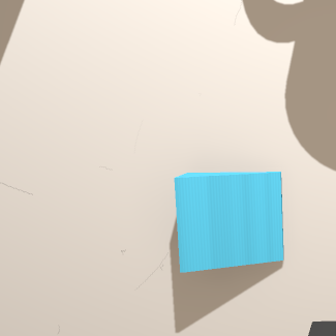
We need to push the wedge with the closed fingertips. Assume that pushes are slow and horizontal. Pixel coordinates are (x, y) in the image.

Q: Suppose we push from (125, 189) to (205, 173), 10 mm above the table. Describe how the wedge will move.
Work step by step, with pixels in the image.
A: In the image, it goes mostly right.
The center of mass is at (221, 219).
The push's line passes above the center of mass.
Pushing right, above the center of mass, turns it clockwise.
Answer: It slides, and turns clockwise by about 35° (seen from above).
